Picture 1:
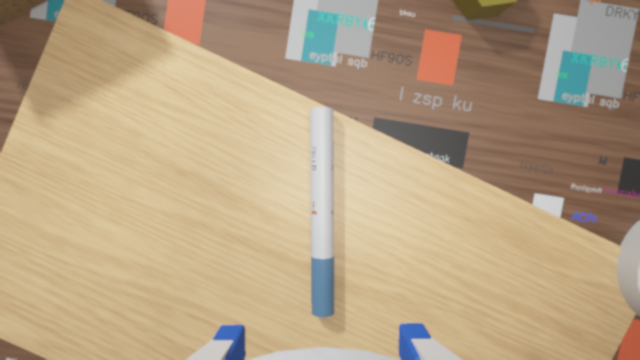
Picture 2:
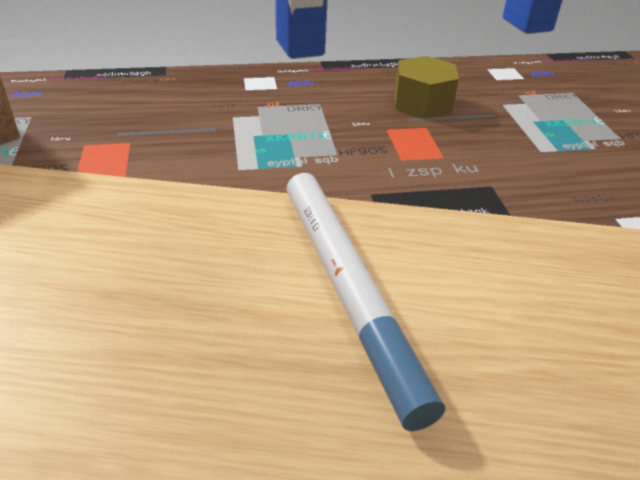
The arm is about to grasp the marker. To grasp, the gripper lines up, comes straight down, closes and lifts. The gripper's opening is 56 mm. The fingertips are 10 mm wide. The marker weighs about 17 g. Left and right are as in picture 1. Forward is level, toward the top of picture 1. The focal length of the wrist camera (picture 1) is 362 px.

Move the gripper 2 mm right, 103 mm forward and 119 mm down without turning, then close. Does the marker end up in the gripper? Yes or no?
Yes

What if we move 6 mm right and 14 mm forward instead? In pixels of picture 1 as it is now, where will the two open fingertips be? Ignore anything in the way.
[261, 303] and [414, 301]

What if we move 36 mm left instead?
[147, 341] and [299, 339]

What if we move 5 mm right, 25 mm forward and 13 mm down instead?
[263, 263] and [404, 261]
